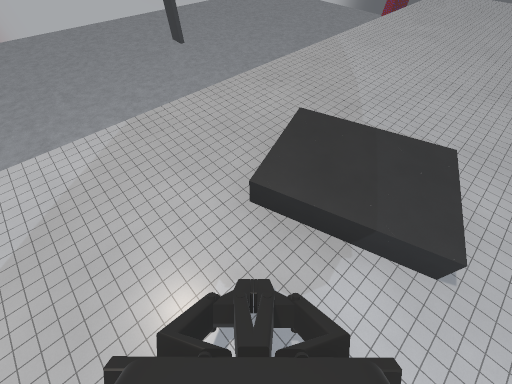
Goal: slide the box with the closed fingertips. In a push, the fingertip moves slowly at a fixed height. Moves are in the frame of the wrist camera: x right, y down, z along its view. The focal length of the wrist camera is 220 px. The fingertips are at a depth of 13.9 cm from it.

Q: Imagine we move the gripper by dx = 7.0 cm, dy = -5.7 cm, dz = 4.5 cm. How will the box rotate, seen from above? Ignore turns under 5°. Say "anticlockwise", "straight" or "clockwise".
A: straight

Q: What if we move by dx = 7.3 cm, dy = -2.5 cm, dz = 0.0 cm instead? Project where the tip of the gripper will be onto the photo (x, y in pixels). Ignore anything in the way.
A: (369, 248)

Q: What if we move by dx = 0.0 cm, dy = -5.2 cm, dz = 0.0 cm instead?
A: (253, 205)

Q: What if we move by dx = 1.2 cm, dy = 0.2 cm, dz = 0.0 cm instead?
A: (272, 291)
